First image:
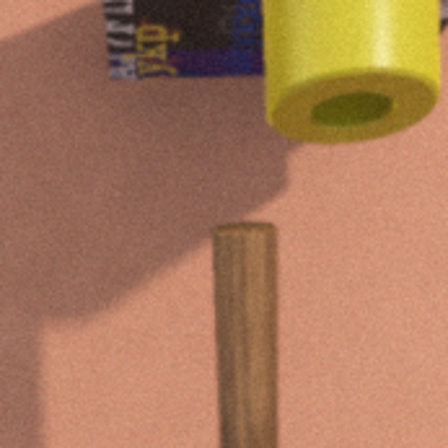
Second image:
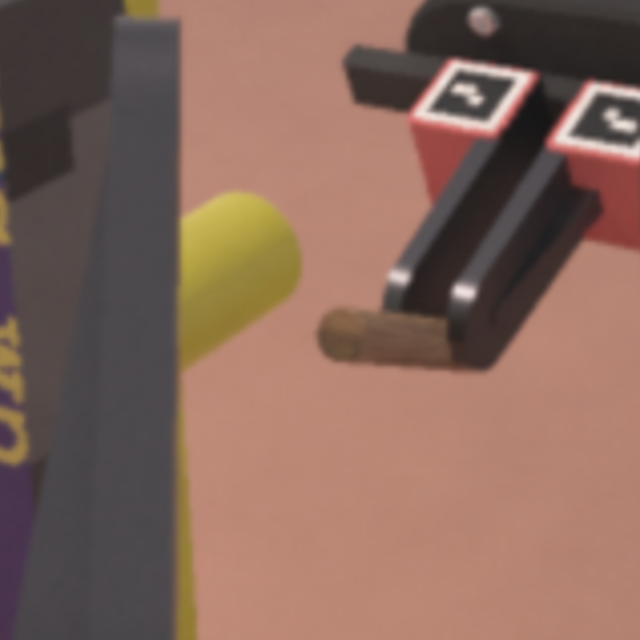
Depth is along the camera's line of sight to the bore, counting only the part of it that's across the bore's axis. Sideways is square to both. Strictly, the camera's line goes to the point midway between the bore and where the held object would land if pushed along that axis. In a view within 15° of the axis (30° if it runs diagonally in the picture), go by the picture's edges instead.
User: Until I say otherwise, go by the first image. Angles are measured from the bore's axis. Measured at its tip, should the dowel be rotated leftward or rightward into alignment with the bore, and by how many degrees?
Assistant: Leftward, 2°

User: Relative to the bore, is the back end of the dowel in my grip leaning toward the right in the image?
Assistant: No

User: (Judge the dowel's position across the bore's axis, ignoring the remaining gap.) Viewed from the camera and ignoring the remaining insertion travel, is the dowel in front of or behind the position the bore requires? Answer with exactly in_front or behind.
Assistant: behind

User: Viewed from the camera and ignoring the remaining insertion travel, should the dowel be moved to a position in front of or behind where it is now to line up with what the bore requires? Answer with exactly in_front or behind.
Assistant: in_front

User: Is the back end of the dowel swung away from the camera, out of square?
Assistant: Yes

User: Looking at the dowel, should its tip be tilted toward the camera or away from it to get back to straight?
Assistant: away

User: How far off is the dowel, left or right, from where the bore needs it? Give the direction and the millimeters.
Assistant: 12.1 mm left

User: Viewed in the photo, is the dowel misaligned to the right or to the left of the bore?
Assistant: Left

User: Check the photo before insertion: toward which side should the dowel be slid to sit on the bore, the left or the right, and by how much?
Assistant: The right, 12.1 mm
